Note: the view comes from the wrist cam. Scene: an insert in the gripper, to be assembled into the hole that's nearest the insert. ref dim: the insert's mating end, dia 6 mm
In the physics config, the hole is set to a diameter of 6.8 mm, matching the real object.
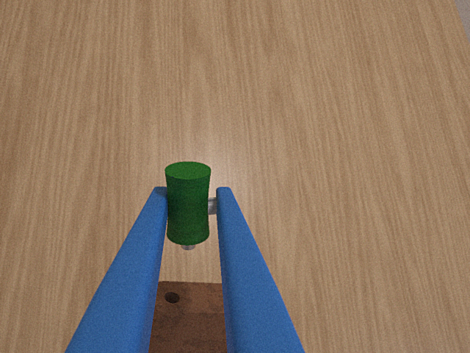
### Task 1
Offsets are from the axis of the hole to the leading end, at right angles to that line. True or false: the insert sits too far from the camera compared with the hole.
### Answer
False
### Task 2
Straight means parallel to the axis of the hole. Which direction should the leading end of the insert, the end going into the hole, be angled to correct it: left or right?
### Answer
left
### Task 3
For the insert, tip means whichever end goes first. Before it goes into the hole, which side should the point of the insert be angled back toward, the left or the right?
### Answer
It should be angled back toward the left.
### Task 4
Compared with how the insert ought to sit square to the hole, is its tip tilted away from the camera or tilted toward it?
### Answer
Away from the camera
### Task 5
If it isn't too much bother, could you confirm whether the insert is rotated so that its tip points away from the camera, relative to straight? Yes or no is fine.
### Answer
Yes
